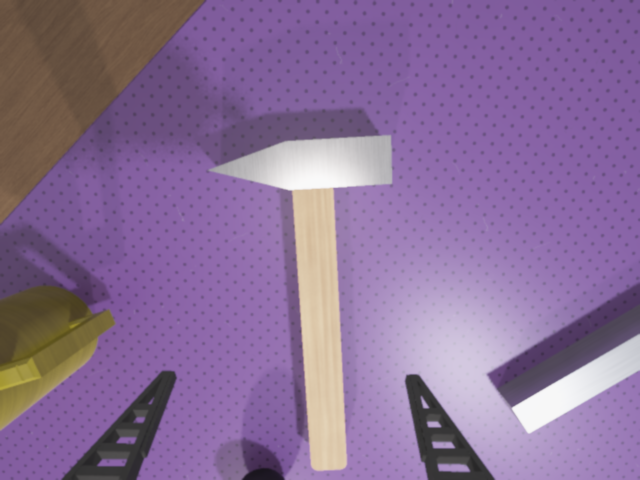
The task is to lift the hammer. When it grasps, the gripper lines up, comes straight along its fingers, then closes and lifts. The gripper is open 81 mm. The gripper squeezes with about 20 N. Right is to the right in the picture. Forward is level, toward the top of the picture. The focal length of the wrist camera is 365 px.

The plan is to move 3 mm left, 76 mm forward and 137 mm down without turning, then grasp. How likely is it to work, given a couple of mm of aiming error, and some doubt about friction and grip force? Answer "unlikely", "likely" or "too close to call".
unlikely

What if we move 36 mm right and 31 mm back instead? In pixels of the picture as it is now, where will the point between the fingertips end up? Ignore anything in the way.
[390, 453]

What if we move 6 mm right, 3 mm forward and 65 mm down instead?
[312, 303]

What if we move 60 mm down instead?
[300, 312]
